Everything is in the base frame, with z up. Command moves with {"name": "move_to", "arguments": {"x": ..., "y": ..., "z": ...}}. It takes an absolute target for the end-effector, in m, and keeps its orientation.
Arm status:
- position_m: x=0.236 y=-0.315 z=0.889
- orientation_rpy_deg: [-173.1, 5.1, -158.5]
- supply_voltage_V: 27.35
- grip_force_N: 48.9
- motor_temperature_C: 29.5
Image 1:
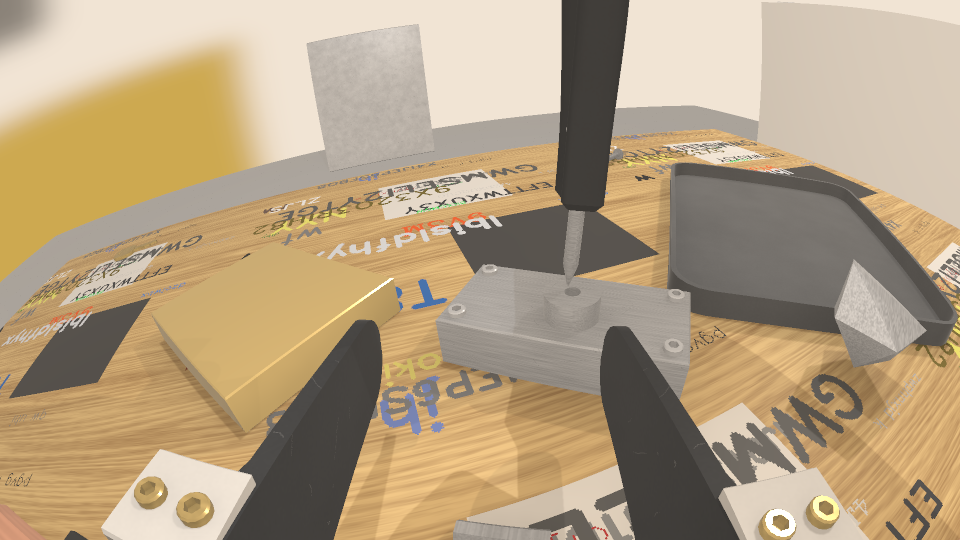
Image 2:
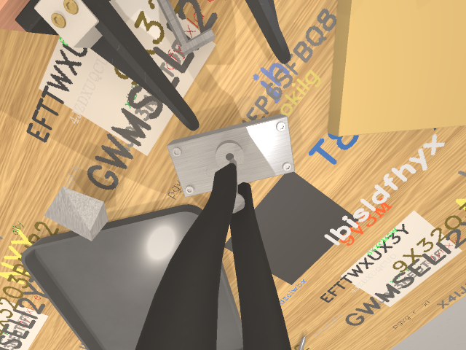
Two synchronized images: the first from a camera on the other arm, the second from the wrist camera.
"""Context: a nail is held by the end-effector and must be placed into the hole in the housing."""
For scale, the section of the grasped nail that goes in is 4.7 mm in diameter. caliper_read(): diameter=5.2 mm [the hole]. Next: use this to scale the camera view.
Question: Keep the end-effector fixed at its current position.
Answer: {"name": "move_to", "arguments": {"x": 0.236, "y": -0.315, "z": 0.889}}

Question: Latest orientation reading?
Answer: [-173.1, 5.1, -158.5]
